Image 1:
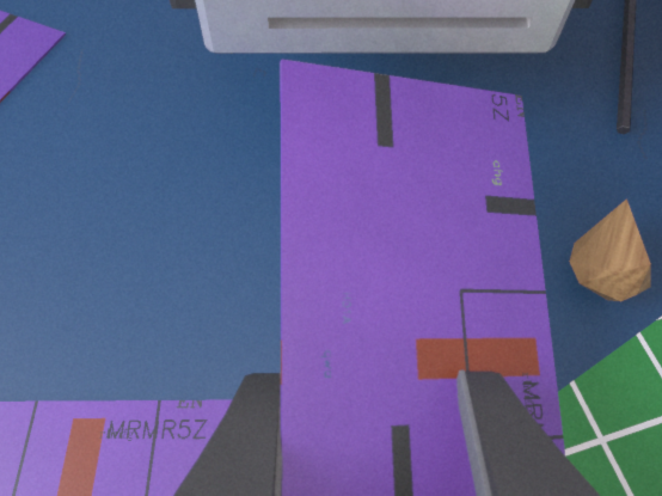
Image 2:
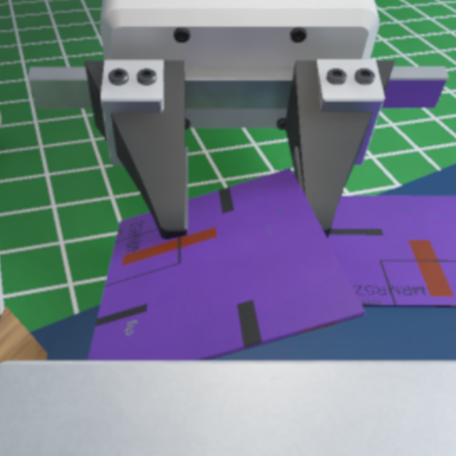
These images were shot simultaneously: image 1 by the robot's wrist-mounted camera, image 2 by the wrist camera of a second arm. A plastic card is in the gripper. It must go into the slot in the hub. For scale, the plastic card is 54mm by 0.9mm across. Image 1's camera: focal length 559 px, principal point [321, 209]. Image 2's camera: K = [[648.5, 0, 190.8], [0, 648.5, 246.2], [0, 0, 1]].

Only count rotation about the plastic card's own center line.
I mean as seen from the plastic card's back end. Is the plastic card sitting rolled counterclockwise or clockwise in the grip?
clockwise
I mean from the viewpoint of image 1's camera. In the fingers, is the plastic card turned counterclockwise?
no
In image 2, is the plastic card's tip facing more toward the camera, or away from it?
toward
